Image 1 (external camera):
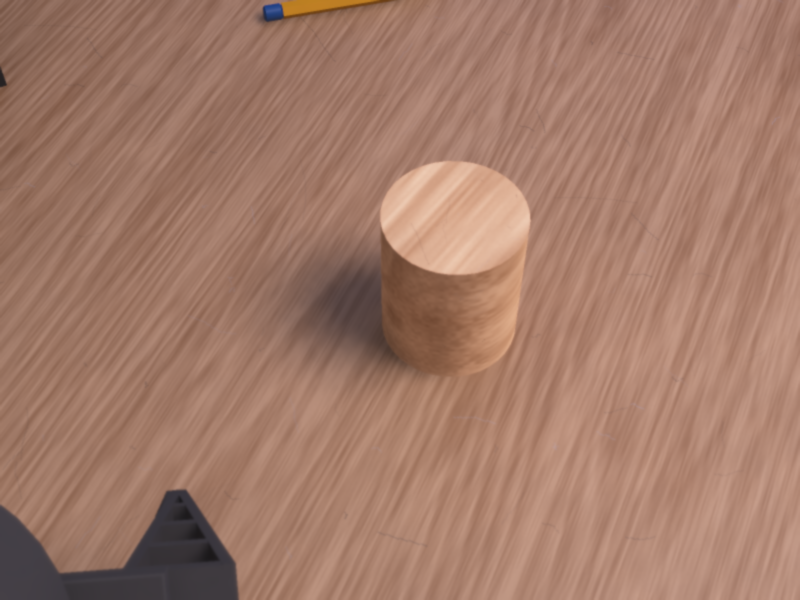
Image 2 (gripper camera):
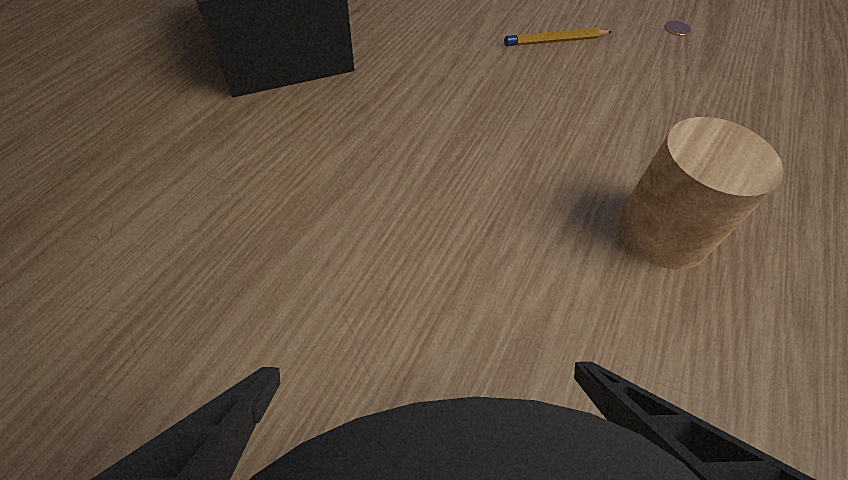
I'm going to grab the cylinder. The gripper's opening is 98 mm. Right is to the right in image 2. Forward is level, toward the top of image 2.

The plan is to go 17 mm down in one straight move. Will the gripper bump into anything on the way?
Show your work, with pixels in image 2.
Path of the gripper's tip: (429, 372) to (427, 388)
Height above the table: 67 mm to 50 mm
Nothing is in the way.
Answer: No
